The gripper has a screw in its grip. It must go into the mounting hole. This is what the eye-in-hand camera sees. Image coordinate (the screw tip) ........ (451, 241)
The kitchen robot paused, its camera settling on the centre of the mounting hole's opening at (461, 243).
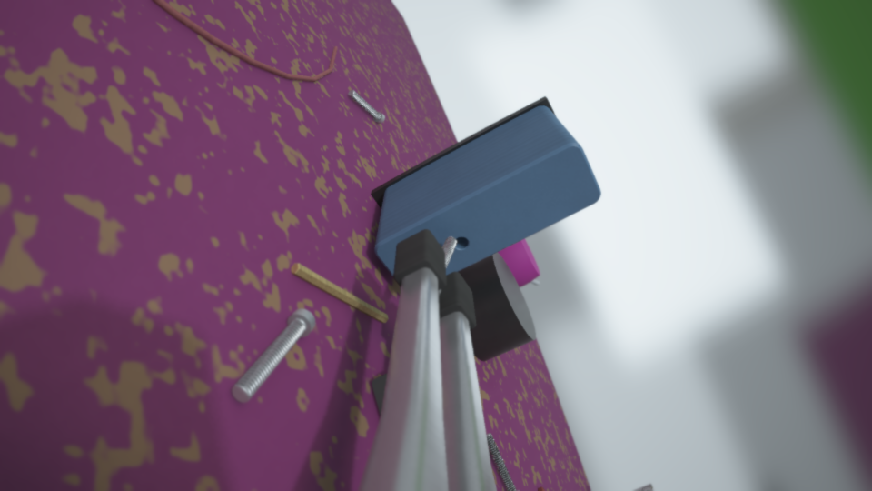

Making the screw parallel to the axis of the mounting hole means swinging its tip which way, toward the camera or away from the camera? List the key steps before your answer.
Tip at (451, 241)
10 mm back along its center line: (445, 254)
If it were straight, that would be at (452, 257)
The difference has a component of 3.2 px toward the camera
At about 2.62 px/mm, that's 3.2 / 2.62 = 1.2 mm
Its rear end leans asin(1.2 / 10) = 7° that way, so its tip points away from the camera
So: toward
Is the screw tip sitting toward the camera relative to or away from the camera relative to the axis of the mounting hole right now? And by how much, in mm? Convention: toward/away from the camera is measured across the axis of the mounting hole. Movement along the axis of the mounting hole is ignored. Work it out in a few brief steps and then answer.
Tip at (451, 241), mounting hole at (461, 243)
Gap along the axis ≈ 4.1 mm
Pushed straight in, it lands at (450, 235)
Its miss has a component of 9.1 px toward the camera
Scale that way ≈ 2.47 px/mm
Offset = 9.1 / 2.47 = 3.7 mm
So: 3.7 mm toward
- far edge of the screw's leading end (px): (451, 246)
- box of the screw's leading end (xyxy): [445, 236, 456, 246]
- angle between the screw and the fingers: 15 degrees
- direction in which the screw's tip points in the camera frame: [0.22, -0.43, 0.87]
